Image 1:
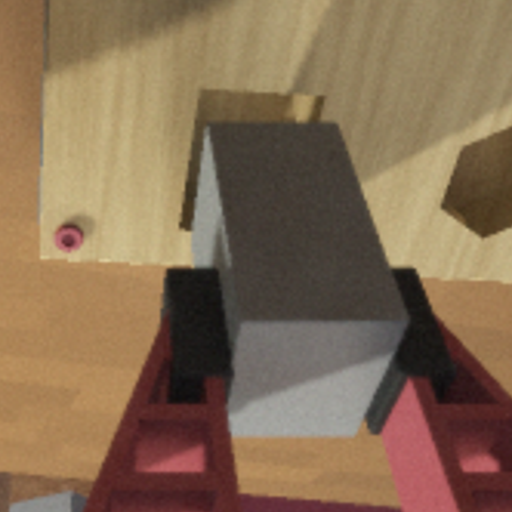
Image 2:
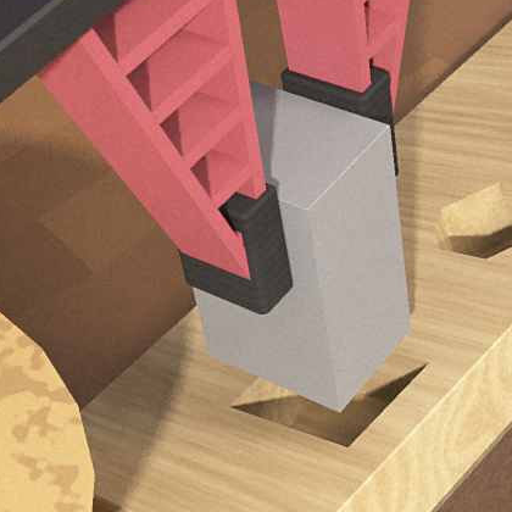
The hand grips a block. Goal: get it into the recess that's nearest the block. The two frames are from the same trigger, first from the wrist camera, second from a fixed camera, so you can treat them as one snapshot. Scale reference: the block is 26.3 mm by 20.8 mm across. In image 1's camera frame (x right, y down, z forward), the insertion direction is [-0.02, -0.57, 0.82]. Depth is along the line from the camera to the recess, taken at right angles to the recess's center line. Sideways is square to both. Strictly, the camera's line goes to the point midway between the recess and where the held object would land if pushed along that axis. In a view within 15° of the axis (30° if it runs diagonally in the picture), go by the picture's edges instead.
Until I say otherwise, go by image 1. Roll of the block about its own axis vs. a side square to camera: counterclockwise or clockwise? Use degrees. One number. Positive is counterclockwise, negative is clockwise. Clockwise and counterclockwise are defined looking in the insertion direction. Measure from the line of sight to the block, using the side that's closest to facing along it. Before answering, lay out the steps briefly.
Across its tip, its midline runs from (198, 186) to (318, 186)
Square to the camera, that would run from (199, 201) to (319, 170)
So it's rolled about 19° clockwise
Answer: -19

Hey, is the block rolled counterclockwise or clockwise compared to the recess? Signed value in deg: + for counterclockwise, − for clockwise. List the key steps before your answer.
Across its tip, its midline runs from (198, 186) to (318, 186)
Matched to the recess, that would run from (198, 182) to (317, 189)
So it's rolled about 4° counterclockwise
Answer: 4

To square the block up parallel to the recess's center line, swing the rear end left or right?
right

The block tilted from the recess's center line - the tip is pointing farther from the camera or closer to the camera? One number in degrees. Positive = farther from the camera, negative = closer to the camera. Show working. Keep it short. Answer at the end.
Tip at (258, 186)
30 mm back along its center line: (287, 317)
If it were straight, that would be at (300, 278)
The difference has a component of 34.0 px farther from the camera
At about 5.62 px/mm, that's 34.0 / 5.62 = 6.0 mm
Its rear end leans asin(6.0 / 30) = 12° that way, so its tip points closer to the camera
Answer: -12

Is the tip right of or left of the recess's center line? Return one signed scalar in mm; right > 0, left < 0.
0.2
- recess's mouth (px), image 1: (248, 166)
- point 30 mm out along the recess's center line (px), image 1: (285, 248)
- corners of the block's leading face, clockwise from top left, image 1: (206, 121), (336, 121), (302, 242), (190, 242)
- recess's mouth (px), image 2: (327, 384)
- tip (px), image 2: (309, 342)
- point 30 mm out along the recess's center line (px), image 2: (271, 240)
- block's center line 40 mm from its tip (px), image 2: (276, 152)
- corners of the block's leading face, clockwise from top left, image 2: (281, 278), (411, 330), (340, 413), (209, 355)
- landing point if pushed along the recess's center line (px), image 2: (325, 384)
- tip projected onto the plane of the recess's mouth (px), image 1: (248, 164)
